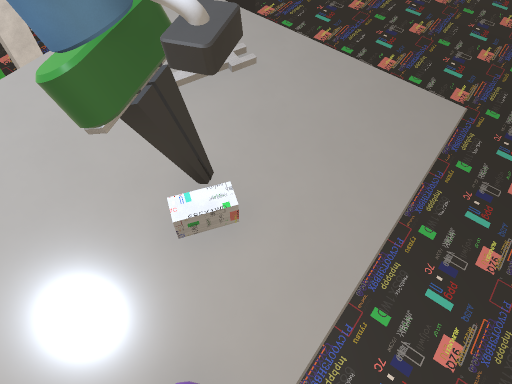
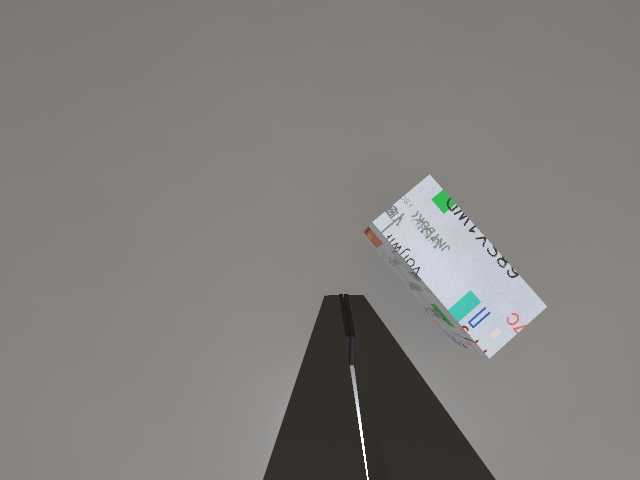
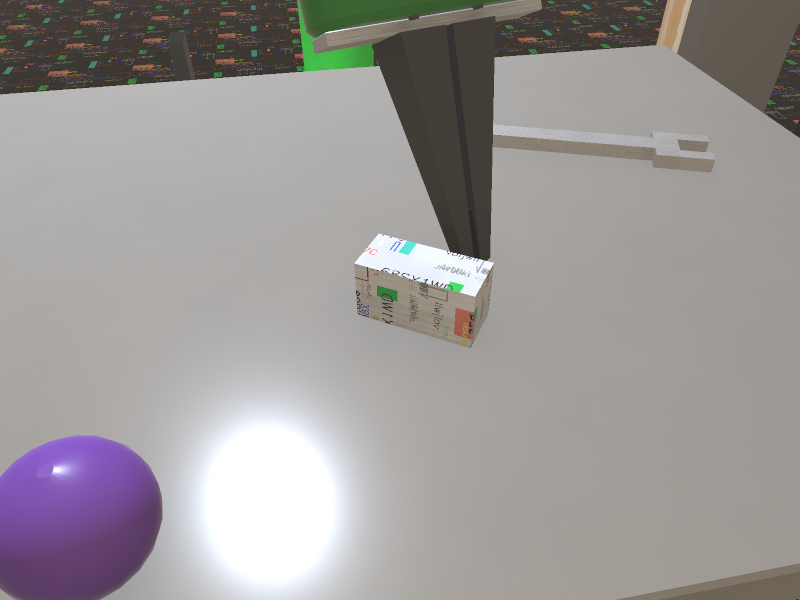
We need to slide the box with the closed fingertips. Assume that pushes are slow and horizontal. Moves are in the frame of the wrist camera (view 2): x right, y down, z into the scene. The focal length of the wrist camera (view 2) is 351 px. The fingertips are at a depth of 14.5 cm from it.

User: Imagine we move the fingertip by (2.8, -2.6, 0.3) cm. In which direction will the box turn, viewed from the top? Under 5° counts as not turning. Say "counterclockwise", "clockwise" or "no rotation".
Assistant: clockwise

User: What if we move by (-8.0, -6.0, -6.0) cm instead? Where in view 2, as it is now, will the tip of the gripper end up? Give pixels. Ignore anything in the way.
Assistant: (30, 105)

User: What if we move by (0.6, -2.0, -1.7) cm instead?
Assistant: (363, 261)

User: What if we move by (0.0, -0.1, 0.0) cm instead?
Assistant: (343, 302)

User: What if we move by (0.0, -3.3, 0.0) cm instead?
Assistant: (343, 225)
